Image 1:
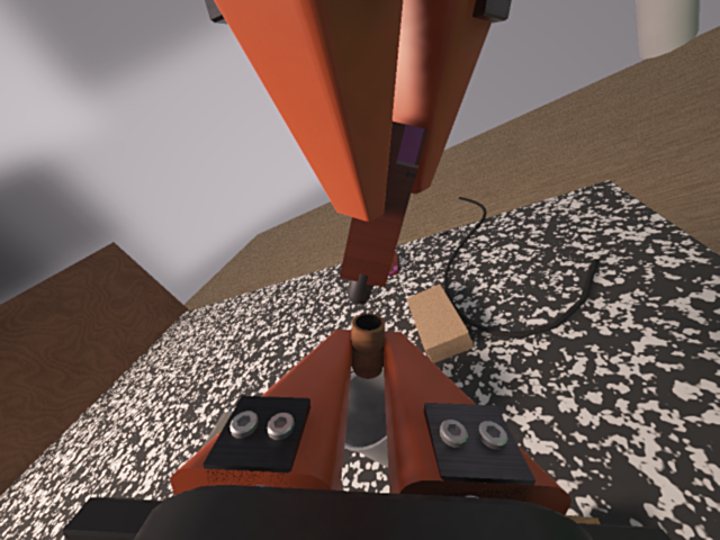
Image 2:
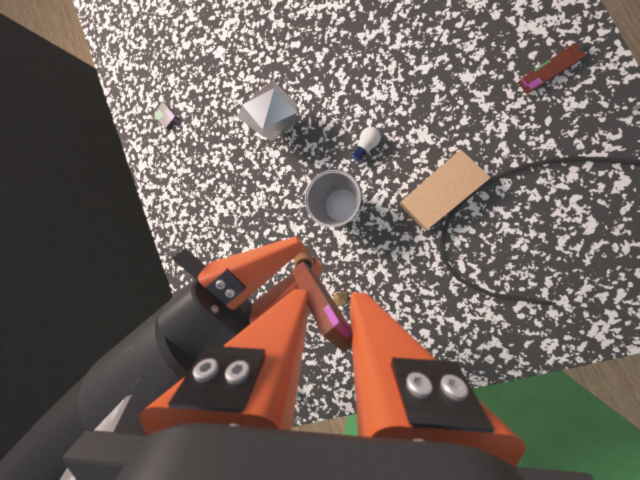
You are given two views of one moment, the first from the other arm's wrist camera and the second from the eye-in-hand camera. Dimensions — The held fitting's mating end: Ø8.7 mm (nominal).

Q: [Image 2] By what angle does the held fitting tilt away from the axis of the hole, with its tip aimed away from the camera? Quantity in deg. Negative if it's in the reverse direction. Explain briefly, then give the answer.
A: Tip at (301, 267)
50 mm back along its center line: (334, 324)
If it were straight, that would be at (307, 320)
The difference has a component of 10.8 px away from the camera
At about 2.02 px/mm, that's 10.8 / 2.02 = 5.3 mm
Its back end leans asin(5.3 / 50) = 6° that way, so its tip points toward the camera
=> -6
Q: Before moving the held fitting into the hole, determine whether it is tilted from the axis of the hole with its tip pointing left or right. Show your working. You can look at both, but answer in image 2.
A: Tip at (301, 267)
50 mm back along its center line: (334, 324)
If it were straight, that would be at (307, 320)
The difference has a component of 26.7 px right
At about 2.43 px/mm, that's 26.7 / 2.43 = 11.0 mm
Its back end leans asin(11.0 / 50) = 13° that way, so its tip points left
=> left
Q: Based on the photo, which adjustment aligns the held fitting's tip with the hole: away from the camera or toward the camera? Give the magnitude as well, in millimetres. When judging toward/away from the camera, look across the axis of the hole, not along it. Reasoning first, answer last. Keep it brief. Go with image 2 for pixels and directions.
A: Image 2: tip at (301, 267), hole at (304, 266)
Image 1: tip at (357, 300), hole at (368, 322)
Let g be the gap along the axis, d the offset away from image 2's camera, and s the offset to the right in image 2
s ≈ -1.8 mm
In image 2 it looks 0.3 mm out along the axis: 0.42 g + 0.91 d + 0.01 s = 0.3
In image 1 it looks 7.8 mm out along the axis: 0.8 g - 0.33 d + 0.5 s = 7.8
Solving: g = 9.3 mm, d = -3.9 mm
=> 3.9 mm away
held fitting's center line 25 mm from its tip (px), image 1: (373, 233)
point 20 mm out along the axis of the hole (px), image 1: (369, 274)
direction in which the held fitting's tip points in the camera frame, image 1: [-0.22, 0.93, 0.31]
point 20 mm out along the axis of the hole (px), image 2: (306, 281)
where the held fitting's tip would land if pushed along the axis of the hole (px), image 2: (300, 261)
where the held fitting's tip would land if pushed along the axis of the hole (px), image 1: (357, 320)
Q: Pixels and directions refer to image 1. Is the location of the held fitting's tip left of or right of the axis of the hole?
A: left
